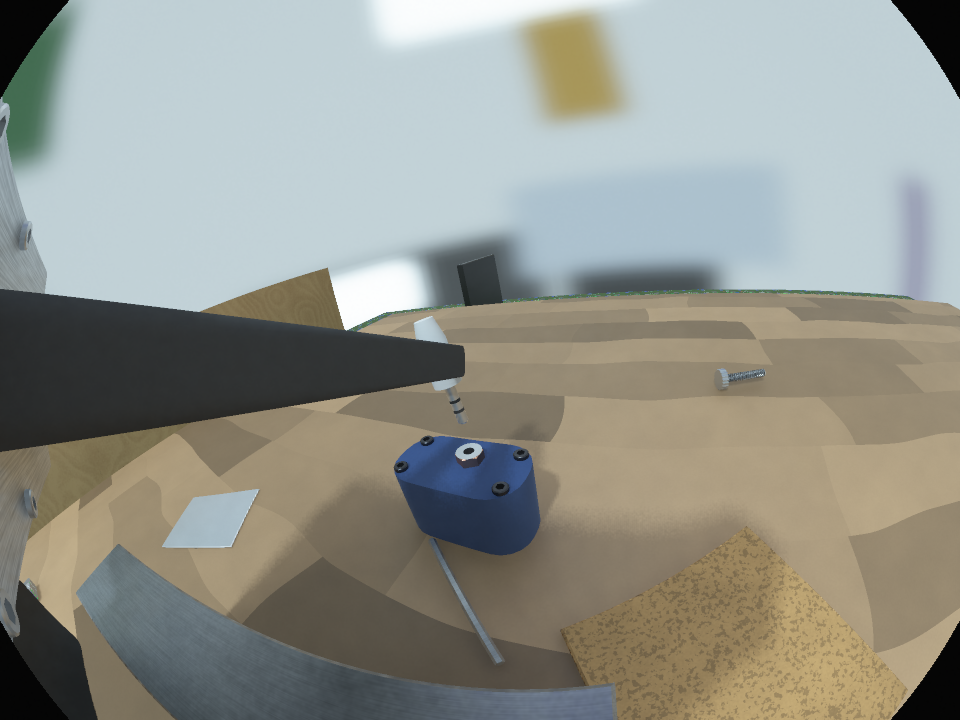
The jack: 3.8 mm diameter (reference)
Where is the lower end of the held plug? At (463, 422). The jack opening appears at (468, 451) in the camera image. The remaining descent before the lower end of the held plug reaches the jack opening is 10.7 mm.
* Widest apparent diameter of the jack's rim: 11 px
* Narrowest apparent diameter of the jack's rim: 6 px
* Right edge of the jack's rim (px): (474, 449)
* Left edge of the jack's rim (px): (463, 452)
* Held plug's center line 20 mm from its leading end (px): (441, 365)
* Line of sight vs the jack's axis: 55°
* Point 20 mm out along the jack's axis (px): (455, 399)
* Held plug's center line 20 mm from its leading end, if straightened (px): (449, 365)
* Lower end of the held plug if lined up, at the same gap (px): (461, 424)
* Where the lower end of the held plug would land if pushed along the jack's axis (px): (470, 448)
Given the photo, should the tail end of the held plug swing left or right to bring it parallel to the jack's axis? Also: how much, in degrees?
7° right
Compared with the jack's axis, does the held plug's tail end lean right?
No
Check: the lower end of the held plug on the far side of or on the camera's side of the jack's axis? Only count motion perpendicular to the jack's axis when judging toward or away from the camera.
Far side
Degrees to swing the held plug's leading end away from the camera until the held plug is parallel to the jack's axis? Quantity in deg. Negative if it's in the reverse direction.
6
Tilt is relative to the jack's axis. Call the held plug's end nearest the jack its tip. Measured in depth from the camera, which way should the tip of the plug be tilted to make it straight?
Away from the camera
